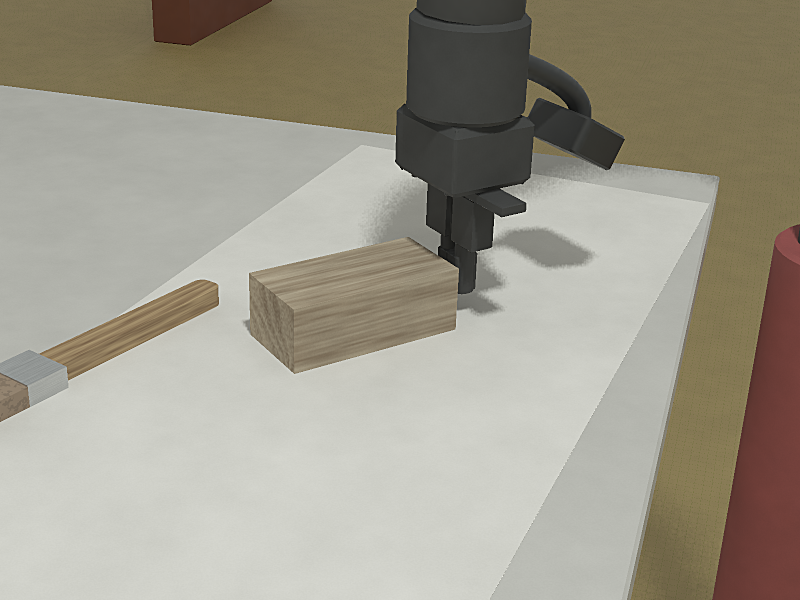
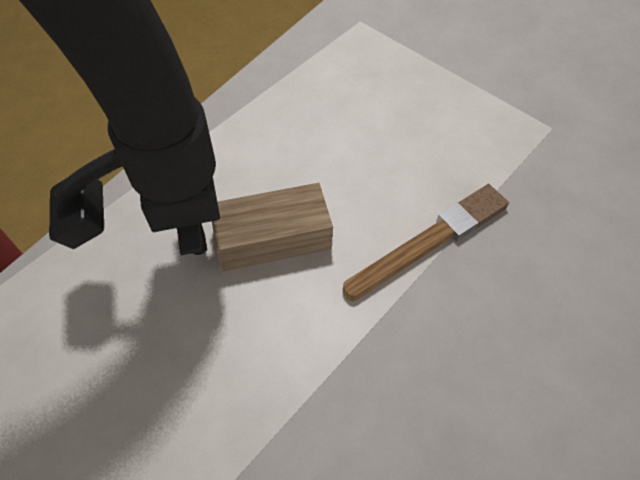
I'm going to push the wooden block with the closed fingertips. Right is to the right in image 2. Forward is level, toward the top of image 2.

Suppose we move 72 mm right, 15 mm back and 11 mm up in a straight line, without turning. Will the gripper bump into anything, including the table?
Yes.
